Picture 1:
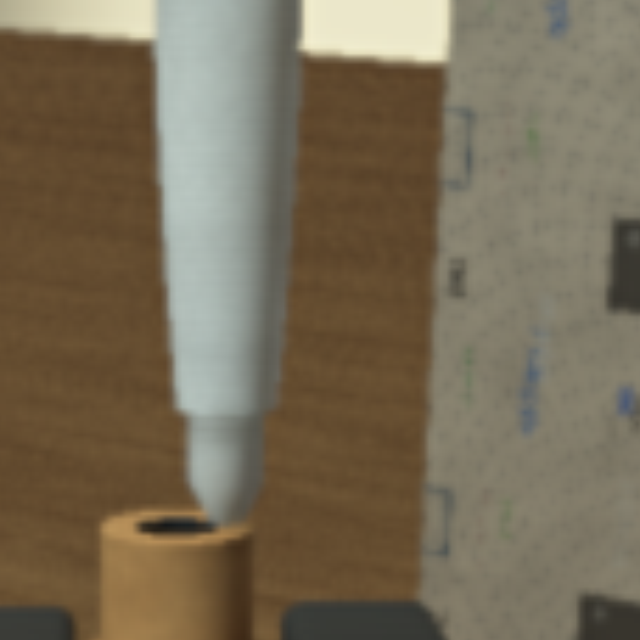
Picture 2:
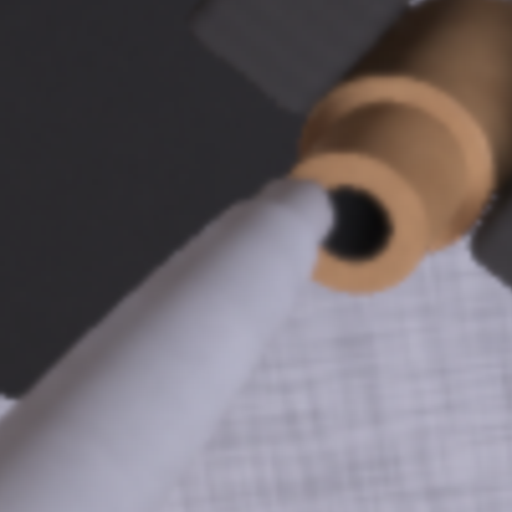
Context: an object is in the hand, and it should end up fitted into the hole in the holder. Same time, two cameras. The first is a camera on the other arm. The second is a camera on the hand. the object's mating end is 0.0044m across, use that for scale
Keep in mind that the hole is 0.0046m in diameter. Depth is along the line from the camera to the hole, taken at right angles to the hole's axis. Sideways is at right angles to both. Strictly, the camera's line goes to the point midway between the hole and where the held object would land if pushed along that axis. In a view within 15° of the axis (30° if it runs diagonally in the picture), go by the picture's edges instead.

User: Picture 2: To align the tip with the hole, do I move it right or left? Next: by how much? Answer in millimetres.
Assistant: right, 2.9 mm
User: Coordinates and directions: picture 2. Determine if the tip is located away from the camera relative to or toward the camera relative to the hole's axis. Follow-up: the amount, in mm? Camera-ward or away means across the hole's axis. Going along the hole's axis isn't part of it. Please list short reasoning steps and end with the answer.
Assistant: Picture 2: tip at (309, 194), hole at (350, 224)
Picture 1: tip at (226, 522), hole at (177, 526)
Let g be the gap along the axis, d the offset away from picture 2's camera, and s the offset to the right in picture 2
s ≈ -2.9 mm
In picture 2 it looks 0.0 mm out along the axis: 0.53 g + 0.85 d + 0.02 s = 0.0
In picture 1 it looks 0.2 mm out along the axis: 0.97 g + 0.22 d - 0.02 s = 0.2
Solving: g = 0.2 mm, d = 0.0 mm
Answer: 0.0 mm
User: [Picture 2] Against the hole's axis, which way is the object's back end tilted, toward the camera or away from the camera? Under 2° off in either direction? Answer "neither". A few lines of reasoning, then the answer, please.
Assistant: Tip at (309, 194)
20 mm back along its center line: (163, 367)
If it were straight, that would be at (164, 364)
The difference has a component of 2.6 px away from the camera
At about 17.28 px/mm, that's 2.6 / 17.28 = 0.2 mm
Its back end leans asin(0.2 / 20) = 1° that way, so its tip points toward the camera
Answer: neither
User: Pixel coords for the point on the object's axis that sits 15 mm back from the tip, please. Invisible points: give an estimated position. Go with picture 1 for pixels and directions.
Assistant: (227, 262)
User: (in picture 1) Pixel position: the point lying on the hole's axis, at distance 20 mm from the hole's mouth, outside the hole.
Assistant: (178, 175)
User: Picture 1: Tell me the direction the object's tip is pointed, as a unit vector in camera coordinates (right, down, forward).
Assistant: [0.03, 0.95, 0.31]
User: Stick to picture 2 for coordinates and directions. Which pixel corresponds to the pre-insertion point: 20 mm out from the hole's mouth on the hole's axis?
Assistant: (212, 398)
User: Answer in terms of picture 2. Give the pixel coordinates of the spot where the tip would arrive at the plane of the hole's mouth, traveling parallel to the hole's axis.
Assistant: (310, 193)
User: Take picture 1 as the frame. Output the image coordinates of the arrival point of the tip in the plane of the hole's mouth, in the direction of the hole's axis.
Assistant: (226, 525)
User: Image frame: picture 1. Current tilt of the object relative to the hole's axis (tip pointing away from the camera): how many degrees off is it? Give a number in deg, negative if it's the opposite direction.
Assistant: 0
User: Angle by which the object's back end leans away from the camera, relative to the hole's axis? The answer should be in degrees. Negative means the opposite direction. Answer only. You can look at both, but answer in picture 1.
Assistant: 0
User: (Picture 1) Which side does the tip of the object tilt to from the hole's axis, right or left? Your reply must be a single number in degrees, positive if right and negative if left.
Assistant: 0
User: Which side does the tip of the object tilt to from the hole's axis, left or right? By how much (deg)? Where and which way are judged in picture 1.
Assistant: 0°
